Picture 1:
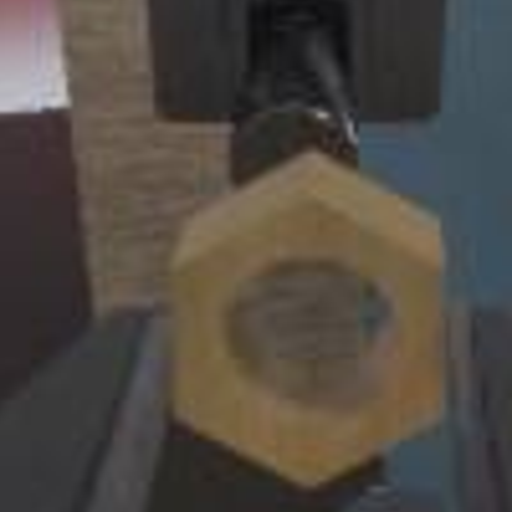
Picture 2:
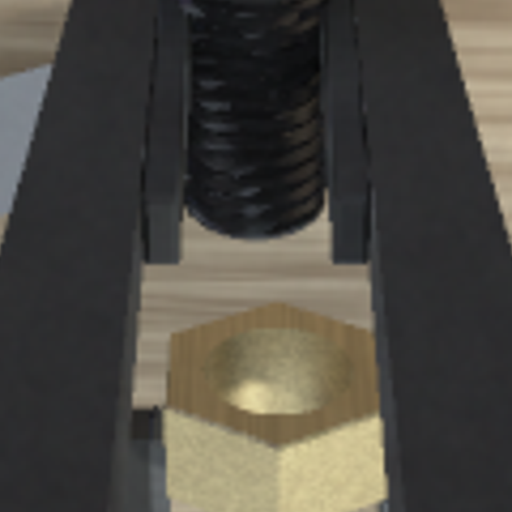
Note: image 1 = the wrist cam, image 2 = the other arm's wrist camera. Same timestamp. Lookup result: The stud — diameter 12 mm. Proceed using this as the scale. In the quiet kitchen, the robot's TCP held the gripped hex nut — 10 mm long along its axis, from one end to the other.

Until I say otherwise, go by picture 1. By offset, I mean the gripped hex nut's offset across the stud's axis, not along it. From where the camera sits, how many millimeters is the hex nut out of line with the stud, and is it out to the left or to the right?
2.1 mm, to the right
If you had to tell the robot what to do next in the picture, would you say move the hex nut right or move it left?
I'd say move it left.
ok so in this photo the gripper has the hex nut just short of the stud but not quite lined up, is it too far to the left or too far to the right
too far to the right
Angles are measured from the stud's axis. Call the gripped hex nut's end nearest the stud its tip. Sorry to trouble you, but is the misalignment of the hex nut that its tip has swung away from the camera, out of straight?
Yes
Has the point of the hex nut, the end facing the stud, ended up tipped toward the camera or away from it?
Away from it
